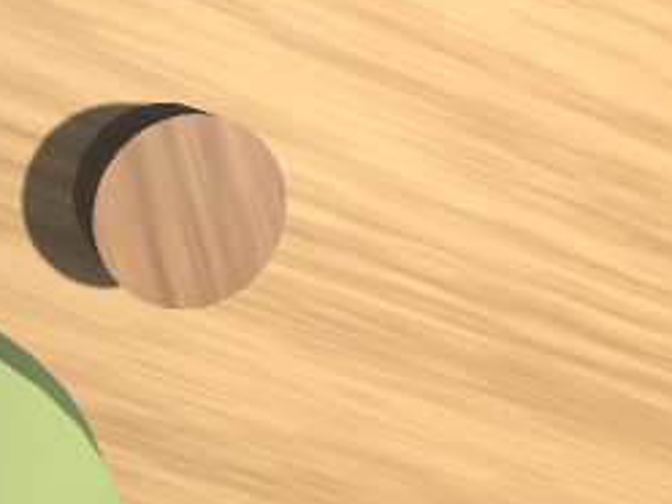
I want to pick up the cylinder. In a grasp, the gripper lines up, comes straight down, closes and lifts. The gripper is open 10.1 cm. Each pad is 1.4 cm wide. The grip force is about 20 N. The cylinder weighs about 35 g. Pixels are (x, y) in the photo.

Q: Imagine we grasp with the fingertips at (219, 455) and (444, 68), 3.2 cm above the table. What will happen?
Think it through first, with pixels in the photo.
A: Way in: clear.
Between the pads: nothing. They close 0.9 cm to the side of it.
Answer: The fingers miss it, and close on air.
